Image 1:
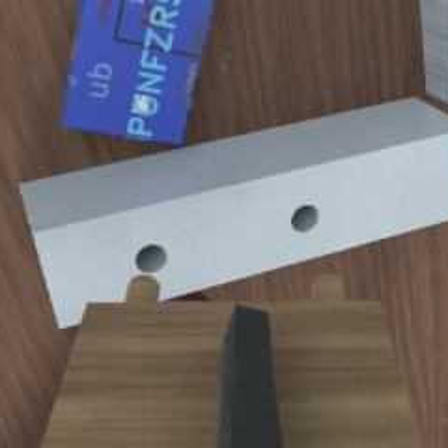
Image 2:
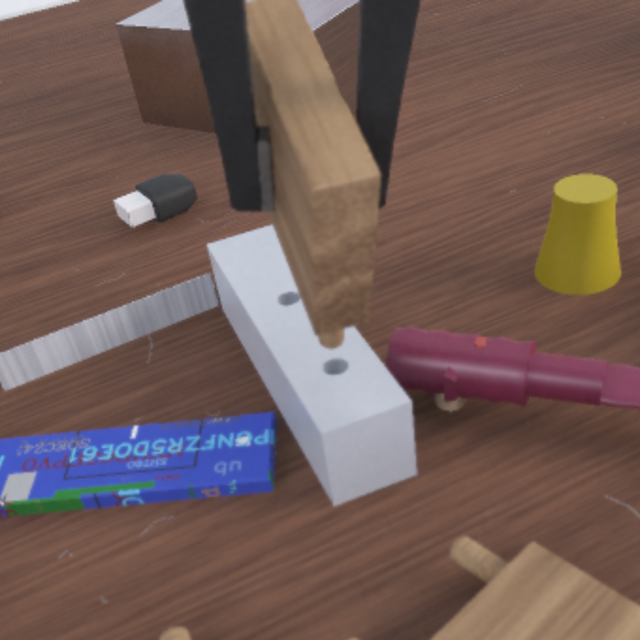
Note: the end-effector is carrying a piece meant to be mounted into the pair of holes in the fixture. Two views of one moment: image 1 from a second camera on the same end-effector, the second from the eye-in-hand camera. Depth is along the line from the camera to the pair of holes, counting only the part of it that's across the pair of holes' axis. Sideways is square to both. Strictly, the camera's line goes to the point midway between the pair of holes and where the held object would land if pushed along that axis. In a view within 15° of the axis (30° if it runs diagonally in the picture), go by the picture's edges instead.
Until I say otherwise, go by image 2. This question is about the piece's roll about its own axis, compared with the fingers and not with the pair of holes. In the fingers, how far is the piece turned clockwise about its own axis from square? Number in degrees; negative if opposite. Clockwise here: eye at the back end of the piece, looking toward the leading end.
-16.4

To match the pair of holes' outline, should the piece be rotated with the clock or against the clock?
against

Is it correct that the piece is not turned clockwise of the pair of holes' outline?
No

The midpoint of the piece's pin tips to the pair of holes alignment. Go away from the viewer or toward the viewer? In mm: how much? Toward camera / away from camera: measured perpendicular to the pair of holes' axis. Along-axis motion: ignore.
away, 4.6 mm

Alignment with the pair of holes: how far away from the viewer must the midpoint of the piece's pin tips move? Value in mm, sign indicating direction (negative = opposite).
4.6

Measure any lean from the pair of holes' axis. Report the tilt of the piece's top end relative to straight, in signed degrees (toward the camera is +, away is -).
+20.2°

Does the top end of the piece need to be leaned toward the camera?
No

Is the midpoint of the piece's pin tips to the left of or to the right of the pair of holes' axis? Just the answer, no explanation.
right

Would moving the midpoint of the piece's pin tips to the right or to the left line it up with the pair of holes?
left
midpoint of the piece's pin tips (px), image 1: (235, 285)
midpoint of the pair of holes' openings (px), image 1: (230, 238)
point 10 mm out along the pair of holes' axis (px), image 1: (249, 262)
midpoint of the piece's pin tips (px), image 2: (308, 282)
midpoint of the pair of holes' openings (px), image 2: (310, 330)
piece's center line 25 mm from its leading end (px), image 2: (306, 202)
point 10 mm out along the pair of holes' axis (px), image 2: (304, 295)
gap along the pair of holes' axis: 16.0 mm
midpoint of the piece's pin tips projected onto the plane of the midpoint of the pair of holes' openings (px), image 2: (318, 341)
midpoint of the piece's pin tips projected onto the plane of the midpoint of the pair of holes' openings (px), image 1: (207, 245)

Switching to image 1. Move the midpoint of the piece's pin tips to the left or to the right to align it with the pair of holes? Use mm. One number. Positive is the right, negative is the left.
4.4

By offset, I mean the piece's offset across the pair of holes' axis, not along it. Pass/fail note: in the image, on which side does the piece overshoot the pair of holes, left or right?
Left
